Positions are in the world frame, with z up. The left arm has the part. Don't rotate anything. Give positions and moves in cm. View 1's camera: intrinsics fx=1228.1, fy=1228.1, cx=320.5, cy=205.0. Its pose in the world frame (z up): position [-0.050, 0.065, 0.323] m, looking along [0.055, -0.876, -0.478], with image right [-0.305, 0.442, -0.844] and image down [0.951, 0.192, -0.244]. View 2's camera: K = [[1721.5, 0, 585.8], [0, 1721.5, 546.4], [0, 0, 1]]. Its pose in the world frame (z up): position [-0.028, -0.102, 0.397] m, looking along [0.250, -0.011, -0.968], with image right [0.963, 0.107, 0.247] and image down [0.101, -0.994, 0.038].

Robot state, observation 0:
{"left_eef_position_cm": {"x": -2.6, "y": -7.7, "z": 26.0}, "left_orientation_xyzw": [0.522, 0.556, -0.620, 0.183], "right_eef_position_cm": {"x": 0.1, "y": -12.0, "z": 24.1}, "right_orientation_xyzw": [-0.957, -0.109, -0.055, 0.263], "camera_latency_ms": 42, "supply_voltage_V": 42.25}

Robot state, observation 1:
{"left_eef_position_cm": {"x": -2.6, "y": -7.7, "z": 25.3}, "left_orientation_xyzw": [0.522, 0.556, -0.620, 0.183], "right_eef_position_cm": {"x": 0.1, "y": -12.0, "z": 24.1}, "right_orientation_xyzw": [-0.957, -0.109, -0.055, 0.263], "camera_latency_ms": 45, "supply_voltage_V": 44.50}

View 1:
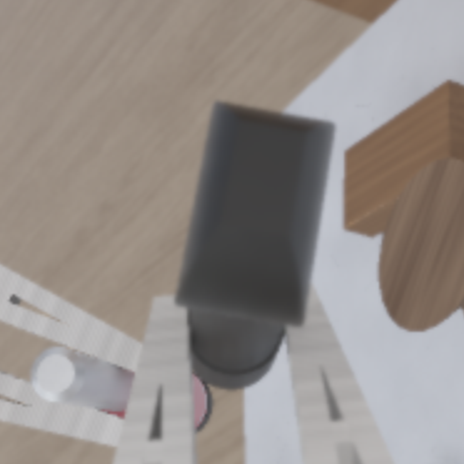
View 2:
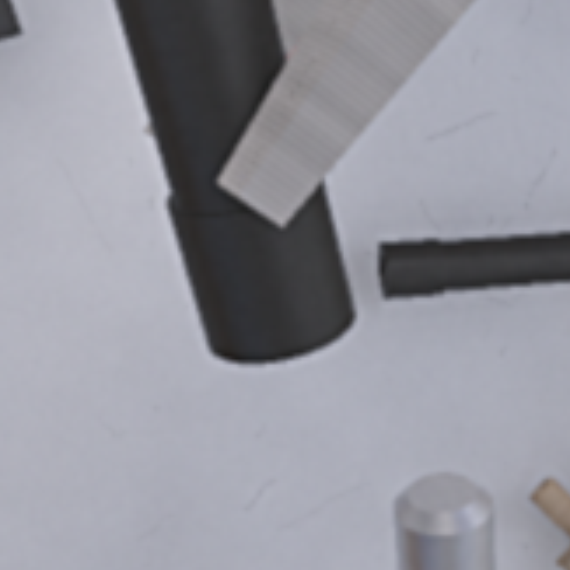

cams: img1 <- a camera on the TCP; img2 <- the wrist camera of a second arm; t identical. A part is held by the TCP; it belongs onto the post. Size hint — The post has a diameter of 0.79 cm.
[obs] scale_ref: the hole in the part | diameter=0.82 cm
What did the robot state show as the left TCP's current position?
{"x": -2.6, "y": -7.7, "z": 25.3}

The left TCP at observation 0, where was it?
{"x": -2.6, "y": -7.7, "z": 26.0}
